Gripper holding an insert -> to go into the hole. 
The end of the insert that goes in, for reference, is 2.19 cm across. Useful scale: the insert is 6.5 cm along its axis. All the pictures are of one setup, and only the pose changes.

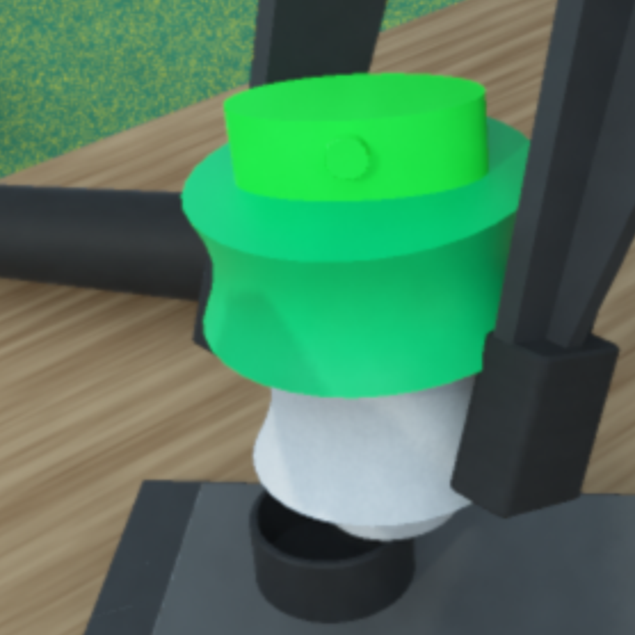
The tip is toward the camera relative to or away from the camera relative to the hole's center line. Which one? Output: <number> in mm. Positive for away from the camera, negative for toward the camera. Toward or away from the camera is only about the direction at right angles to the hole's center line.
-0.4

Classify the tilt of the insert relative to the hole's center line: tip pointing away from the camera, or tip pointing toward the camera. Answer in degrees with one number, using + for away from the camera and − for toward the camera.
-1
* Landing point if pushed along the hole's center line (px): (393, 509)
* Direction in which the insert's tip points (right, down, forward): [0.10, 0.84, 0.54]

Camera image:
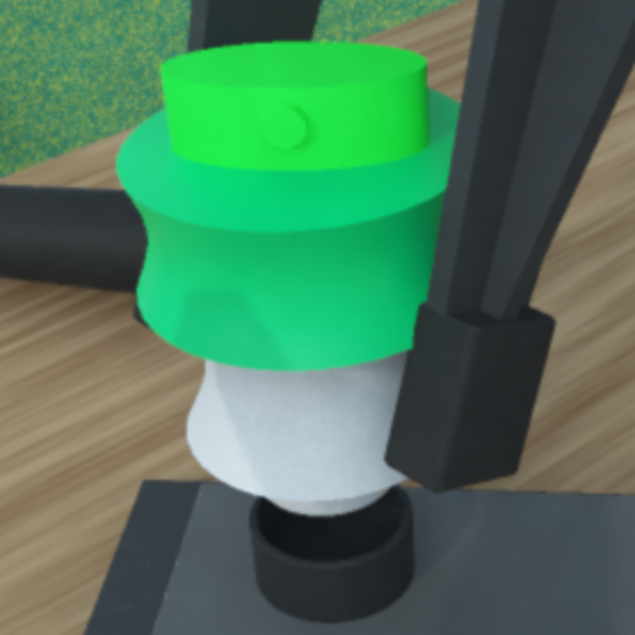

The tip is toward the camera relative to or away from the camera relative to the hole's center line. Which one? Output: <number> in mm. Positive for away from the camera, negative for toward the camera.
0.0

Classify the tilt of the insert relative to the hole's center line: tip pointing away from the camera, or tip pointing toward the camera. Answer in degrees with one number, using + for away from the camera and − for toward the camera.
0
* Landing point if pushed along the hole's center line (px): (330, 512)
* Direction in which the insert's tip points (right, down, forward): [0.07, 0.83, 0.55]

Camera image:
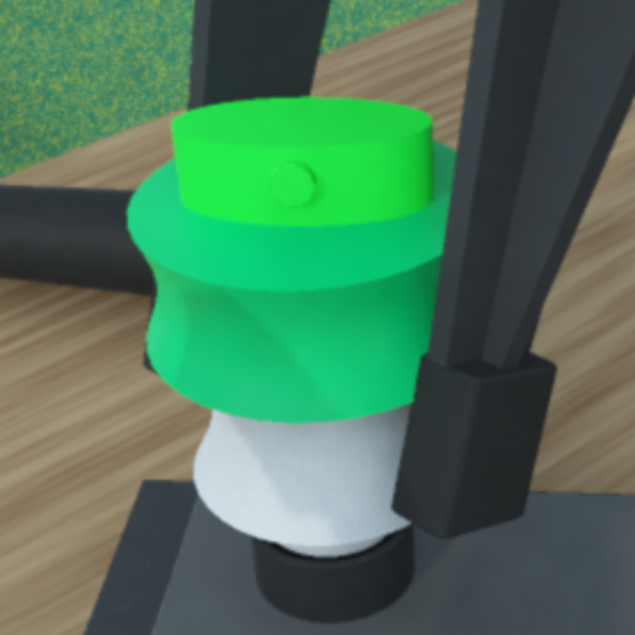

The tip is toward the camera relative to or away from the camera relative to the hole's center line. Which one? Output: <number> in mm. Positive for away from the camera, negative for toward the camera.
-0.1

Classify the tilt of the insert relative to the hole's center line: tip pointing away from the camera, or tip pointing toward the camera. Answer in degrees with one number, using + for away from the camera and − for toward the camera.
0
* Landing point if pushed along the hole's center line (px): (331, 512)
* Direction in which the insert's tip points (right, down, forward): [0.06, 0.83, 0.56]

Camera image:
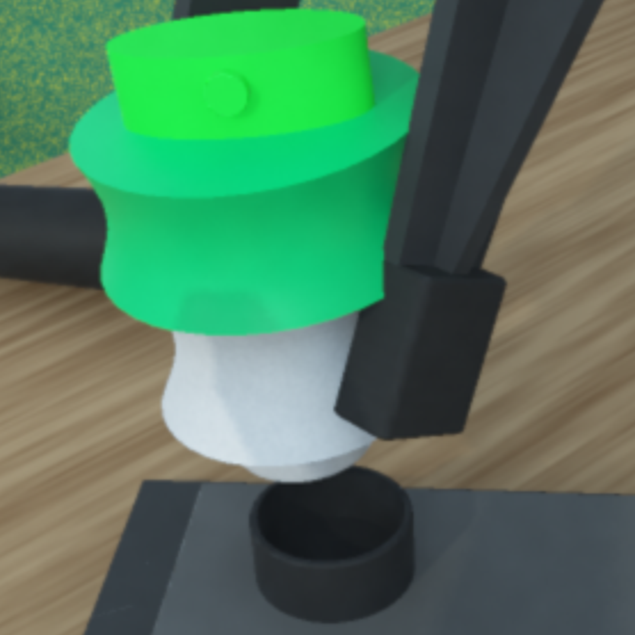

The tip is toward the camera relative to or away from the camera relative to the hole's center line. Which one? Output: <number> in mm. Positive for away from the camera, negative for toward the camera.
4.6

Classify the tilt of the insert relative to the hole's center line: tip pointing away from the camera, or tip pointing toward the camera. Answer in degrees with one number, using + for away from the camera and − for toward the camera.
0
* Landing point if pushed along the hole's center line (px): (310, 495)
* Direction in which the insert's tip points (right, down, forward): [0.13, 0.83, 0.55]

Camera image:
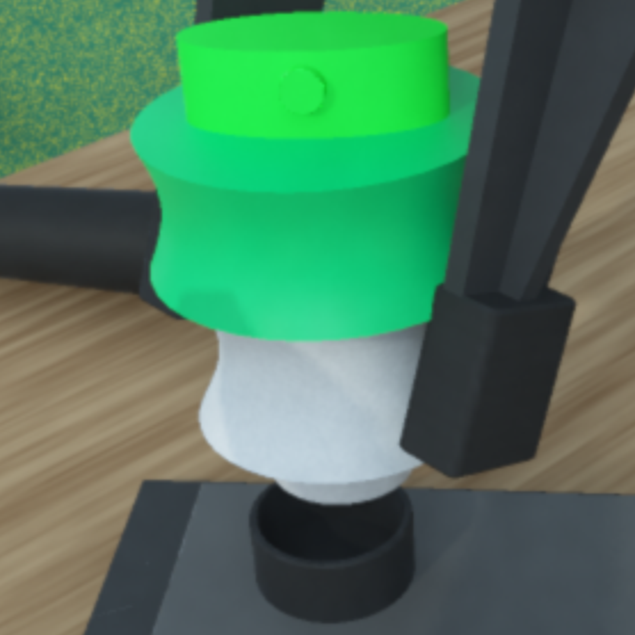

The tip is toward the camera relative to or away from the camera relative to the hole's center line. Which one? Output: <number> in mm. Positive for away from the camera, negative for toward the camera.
-4.1

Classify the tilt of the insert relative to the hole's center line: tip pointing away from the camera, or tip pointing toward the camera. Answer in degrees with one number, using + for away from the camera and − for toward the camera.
-3
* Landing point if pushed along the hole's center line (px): (348, 527)
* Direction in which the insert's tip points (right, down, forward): [0.07, 0.86, 0.51]

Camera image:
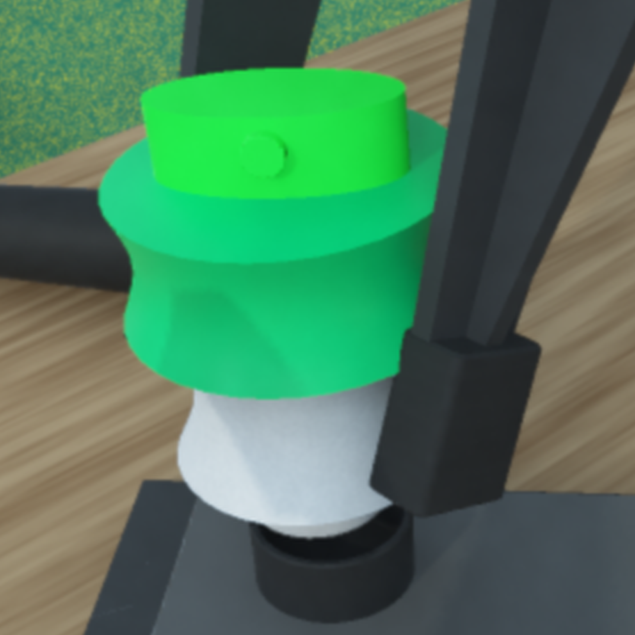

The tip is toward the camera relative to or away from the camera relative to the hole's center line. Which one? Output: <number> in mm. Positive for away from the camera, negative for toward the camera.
-1.3

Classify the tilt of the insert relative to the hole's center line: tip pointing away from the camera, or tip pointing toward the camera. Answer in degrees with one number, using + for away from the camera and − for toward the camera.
0
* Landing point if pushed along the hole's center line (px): (321, 518)
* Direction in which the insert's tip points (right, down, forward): [0.09, 0.82, 0.56]

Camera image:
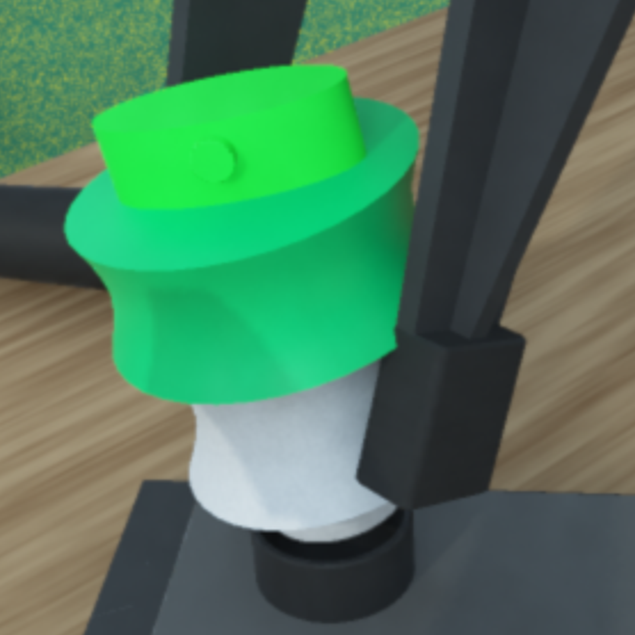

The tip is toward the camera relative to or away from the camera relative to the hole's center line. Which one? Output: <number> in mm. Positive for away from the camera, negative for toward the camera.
-3.6

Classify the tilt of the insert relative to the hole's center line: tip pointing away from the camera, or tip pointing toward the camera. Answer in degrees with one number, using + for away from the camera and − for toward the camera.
-2
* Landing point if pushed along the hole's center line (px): (340, 526)
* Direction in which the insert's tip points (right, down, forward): [0.24, 0.82, 0.52]

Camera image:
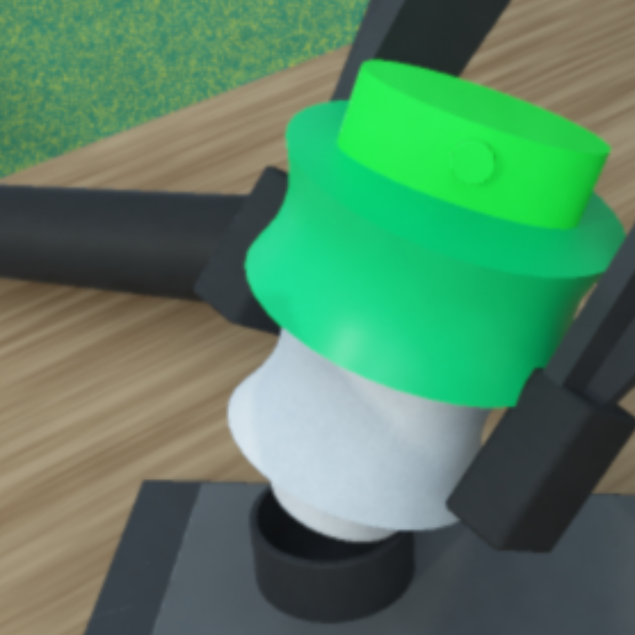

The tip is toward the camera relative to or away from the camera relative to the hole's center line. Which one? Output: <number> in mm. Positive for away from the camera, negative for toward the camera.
-1.6

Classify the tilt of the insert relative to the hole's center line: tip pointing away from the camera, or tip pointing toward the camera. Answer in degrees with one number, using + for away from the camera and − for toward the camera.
-1
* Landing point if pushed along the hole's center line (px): (340, 518)
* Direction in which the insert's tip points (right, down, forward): [-0.29, 0.82, 0.50]
